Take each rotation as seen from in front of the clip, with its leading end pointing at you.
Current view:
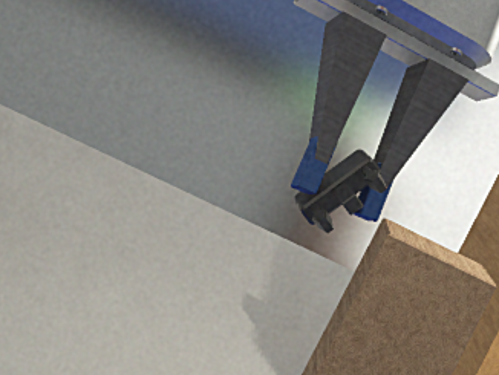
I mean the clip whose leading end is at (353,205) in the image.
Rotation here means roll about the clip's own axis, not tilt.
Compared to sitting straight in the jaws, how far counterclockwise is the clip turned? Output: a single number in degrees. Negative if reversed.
-28
